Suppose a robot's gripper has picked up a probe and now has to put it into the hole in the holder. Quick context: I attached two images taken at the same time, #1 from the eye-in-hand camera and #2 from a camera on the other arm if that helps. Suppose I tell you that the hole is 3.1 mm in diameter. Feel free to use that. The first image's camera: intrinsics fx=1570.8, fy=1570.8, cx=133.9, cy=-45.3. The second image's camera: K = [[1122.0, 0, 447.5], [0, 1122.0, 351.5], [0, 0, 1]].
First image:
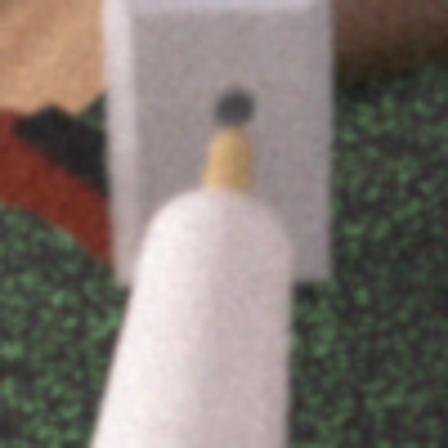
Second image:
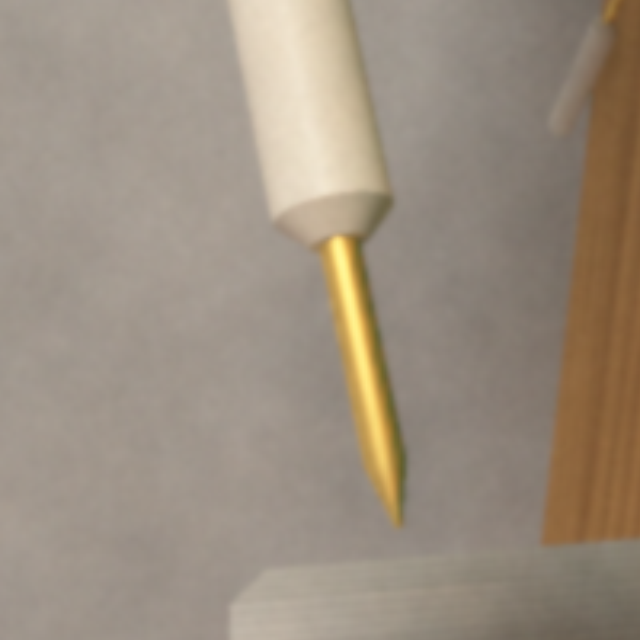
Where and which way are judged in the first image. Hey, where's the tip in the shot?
(236, 128)
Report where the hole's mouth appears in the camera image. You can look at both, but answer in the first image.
(235, 111)
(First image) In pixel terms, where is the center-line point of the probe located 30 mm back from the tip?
(206, 338)
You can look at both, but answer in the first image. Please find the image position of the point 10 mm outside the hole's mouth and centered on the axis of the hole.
(244, 183)
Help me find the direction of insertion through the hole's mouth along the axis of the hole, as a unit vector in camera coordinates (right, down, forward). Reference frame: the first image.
[0.01, -0.37, 0.93]
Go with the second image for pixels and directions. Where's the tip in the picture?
(399, 528)
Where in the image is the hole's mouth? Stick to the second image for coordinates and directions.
(402, 570)
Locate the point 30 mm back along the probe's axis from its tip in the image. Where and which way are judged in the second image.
(306, 81)
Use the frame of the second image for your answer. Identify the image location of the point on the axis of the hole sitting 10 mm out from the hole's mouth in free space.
(390, 412)
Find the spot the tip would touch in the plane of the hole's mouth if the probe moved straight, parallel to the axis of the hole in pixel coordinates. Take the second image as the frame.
(402, 570)
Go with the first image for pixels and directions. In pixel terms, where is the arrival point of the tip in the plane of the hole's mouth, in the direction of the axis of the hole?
(234, 111)
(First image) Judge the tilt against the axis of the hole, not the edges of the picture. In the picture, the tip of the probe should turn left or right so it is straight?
left
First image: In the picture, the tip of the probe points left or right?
right
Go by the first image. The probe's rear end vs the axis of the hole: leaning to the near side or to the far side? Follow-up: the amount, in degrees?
near side, 8.2°
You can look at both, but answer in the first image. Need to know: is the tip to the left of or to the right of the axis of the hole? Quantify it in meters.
left, 0.0001 m
